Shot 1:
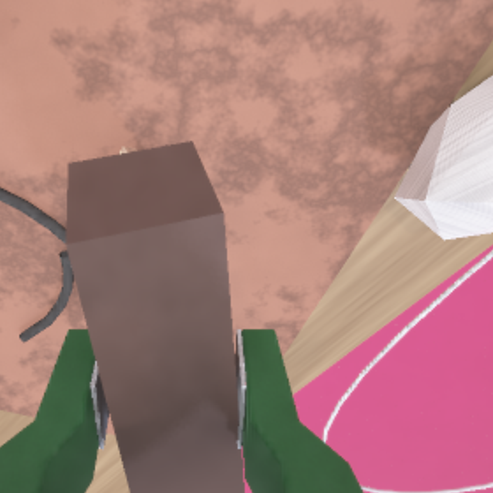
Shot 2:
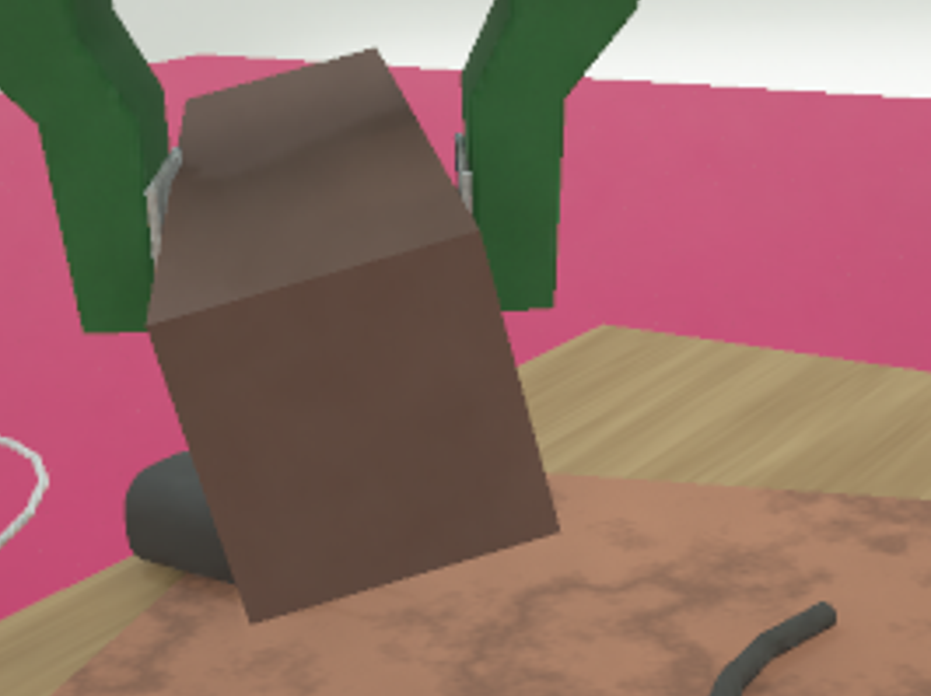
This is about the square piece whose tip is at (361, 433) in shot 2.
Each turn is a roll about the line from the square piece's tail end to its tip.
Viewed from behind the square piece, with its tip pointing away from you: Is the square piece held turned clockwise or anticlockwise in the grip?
Clockwise
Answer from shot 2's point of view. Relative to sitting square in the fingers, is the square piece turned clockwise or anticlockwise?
Anticlockwise
